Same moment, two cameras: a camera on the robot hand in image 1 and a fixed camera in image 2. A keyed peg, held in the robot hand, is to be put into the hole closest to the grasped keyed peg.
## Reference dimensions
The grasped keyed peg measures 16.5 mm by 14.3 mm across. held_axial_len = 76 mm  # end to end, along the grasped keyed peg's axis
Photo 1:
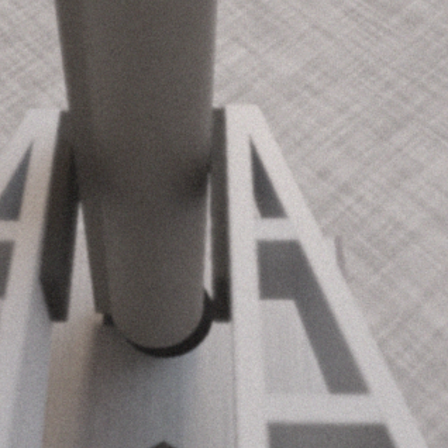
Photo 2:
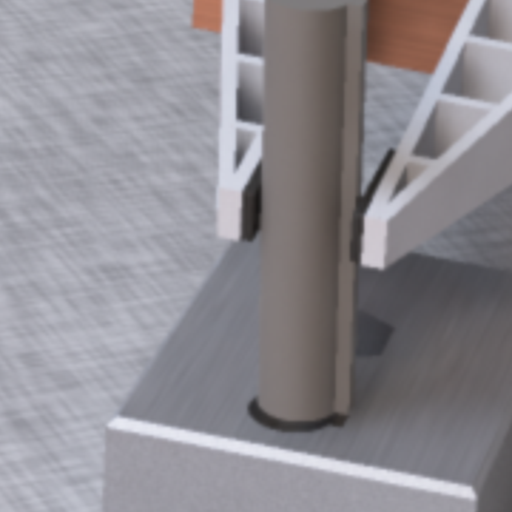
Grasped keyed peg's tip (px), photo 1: (156, 304)
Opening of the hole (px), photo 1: (165, 312)
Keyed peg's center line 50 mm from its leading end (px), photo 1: (150, 96)
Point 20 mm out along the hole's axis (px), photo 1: (158, 245)
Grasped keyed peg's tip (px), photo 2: (298, 401)
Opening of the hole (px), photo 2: (291, 410)
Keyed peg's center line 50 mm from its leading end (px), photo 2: (305, 140)
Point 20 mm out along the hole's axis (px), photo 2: (298, 310)
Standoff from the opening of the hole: 2 mm
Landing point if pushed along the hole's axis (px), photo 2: (298, 412)
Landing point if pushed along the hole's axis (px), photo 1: (157, 311)
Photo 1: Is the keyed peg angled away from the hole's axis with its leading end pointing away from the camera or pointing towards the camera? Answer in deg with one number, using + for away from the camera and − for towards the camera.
0.4
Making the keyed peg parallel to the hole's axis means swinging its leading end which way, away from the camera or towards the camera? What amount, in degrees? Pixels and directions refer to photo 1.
Towards, 0.4 degrees
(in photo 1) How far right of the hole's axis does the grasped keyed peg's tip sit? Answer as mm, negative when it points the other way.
-1
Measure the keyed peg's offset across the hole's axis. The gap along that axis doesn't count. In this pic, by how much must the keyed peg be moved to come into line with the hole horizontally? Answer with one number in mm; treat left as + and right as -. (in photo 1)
-1 mm
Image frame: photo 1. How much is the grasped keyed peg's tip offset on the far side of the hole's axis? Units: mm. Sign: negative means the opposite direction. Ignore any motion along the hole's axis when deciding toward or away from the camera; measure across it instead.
0
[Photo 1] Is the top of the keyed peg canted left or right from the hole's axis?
Right
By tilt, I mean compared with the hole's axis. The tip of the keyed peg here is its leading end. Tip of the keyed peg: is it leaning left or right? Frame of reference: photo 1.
Left.
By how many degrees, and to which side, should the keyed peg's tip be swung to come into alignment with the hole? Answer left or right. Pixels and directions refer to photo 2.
2.6 degrees, left
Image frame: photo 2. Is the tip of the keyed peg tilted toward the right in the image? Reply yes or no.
yes
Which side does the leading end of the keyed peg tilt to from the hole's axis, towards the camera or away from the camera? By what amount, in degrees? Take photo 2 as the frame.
Towards, 0.7 degrees
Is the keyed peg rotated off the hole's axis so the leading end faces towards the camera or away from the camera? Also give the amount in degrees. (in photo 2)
Towards, 0.7 degrees
